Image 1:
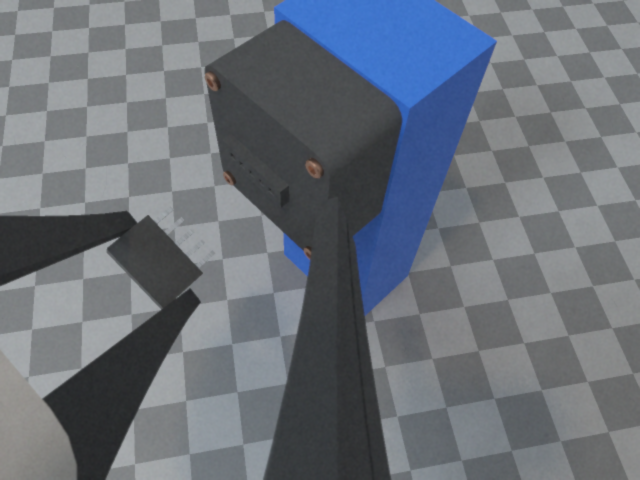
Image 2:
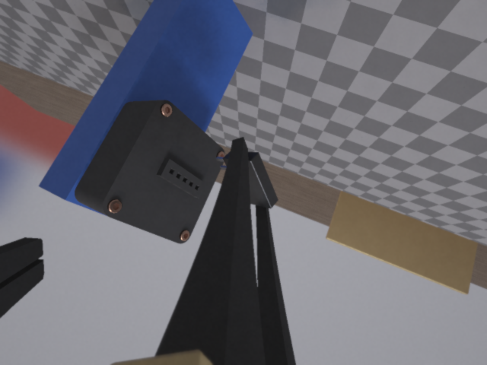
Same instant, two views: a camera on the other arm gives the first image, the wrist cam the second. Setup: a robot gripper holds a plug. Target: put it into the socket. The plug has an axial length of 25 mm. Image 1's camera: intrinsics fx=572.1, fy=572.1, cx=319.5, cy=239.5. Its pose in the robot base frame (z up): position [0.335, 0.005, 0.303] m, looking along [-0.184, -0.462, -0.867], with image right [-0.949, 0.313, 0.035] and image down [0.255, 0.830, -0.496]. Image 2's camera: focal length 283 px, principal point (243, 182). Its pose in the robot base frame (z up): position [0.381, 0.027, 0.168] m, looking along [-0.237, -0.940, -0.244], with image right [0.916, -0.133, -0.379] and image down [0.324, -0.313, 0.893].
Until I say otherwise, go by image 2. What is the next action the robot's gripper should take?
Tilt the plug's rear end 5° further from the camera, pivoting on its leading end. Twist it 25° anticlockwise, as seen from its rear end. Shift the plug 6.5 mm toward the bottom of the picture and 1.5 mm nearer to the camera. Then guide it straight in.
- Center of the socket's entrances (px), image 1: (251, 173)
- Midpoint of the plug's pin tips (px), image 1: (192, 230)
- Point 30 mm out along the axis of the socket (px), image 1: (182, 223)
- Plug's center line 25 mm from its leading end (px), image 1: (135, 279)
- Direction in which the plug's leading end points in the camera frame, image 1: [0.65, -0.64, 0.40]
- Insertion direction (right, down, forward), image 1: [0.72, -0.59, 0.37]
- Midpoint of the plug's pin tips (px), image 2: (225, 175)
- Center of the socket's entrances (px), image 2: (185, 179)
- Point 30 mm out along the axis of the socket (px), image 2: (225, 189)
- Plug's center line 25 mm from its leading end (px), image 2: (265, 181)
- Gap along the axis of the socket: 27.3 mm
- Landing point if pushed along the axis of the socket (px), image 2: (189, 168)
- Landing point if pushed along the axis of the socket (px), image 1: (253, 185)
